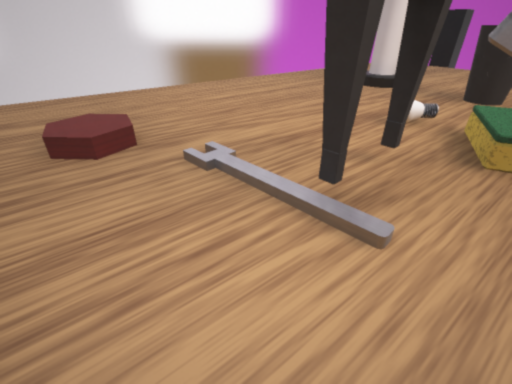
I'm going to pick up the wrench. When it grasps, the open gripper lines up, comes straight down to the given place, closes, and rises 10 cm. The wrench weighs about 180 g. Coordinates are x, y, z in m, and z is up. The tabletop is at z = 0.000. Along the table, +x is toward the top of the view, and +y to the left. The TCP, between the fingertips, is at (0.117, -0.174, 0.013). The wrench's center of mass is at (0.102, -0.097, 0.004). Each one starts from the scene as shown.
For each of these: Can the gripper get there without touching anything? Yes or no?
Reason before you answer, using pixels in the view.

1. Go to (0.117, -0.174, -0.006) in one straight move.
Path of the gripper's tip: (363, 160) to (358, 182)
Height above the table: 0.013 m to -0.006 m
After 0.013 m, a finger hits the table at (316, 195).
Answer: No

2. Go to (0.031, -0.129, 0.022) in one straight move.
Path of the gripper's tip: (363, 160) to (330, 216)
Height above the table: 0.013 m to 0.022 m
Nothing is in the way.
Answer: Yes

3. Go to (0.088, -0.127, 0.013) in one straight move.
Path of the gripper's tip: (363, 160) to (306, 177)
Height above the table: 0.013 m to 0.013 m
Nothing is in the way.
Answer: Yes
